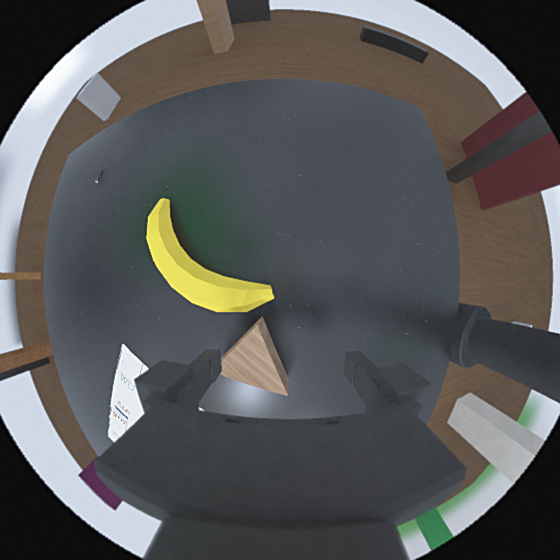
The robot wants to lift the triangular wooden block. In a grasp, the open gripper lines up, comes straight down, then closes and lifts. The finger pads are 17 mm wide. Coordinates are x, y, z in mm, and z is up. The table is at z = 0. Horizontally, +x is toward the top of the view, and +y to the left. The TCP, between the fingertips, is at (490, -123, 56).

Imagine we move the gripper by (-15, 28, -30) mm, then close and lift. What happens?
It's held firmly, and lifts cleanly.

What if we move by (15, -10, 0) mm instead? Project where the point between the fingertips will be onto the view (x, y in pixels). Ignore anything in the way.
(298, 343)

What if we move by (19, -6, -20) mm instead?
(291, 330)

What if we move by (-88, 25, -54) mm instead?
(260, 410)
